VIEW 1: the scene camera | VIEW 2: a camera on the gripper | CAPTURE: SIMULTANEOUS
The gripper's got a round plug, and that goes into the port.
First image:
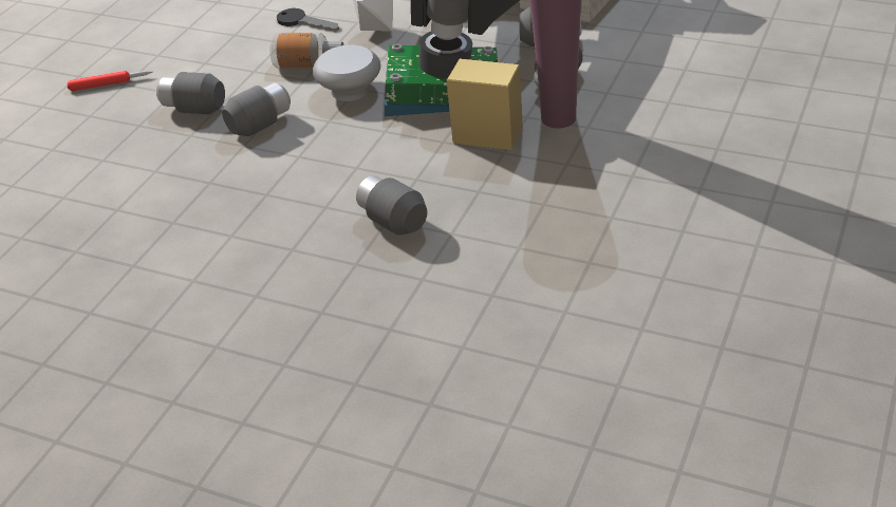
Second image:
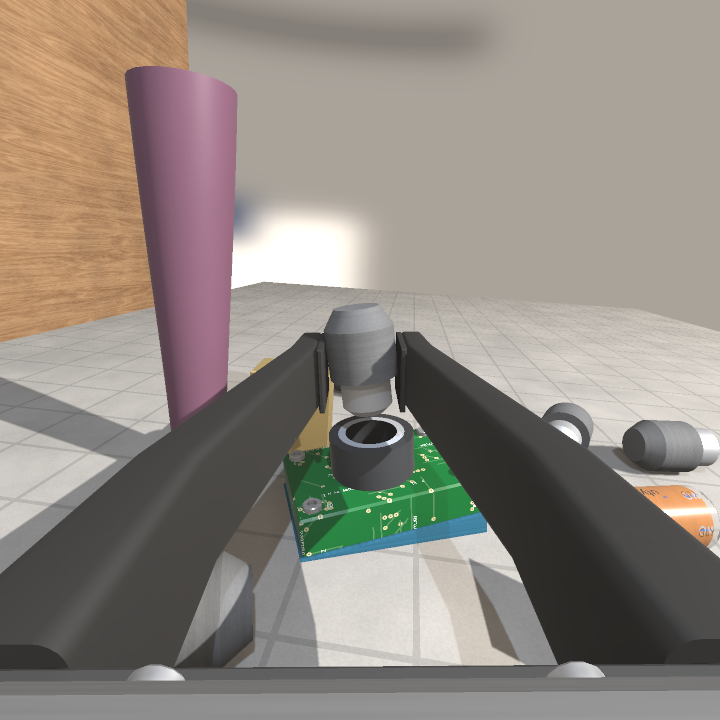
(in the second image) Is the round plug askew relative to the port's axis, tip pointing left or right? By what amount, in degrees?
right, 4°

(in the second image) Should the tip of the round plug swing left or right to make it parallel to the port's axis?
left

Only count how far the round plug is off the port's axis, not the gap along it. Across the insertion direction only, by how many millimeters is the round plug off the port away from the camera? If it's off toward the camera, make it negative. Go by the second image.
+3 mm

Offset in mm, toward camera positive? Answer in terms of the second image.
-3 mm

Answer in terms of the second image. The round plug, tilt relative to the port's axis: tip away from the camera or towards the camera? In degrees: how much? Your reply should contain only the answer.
towards, 3°

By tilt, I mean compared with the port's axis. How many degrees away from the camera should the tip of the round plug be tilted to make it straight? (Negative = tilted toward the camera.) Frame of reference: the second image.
3°

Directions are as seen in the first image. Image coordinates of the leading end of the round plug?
[446, 33]

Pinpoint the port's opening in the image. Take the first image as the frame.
[446, 42]

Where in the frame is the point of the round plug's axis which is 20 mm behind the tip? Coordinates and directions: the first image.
[448, 4]

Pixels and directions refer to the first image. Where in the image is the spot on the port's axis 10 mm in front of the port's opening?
[446, 27]

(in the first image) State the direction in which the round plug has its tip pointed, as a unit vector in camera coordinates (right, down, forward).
[-0.08, 0.72, 0.69]

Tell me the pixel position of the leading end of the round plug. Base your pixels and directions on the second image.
[368, 409]

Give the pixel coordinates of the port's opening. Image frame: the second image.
[371, 431]

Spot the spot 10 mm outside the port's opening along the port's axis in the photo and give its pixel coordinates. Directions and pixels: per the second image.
[369, 407]

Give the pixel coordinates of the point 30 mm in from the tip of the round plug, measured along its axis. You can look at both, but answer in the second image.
[359, 332]

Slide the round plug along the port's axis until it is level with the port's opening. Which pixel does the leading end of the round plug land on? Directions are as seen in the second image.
[369, 428]

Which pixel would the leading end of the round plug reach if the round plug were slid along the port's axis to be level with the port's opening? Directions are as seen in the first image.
[445, 45]
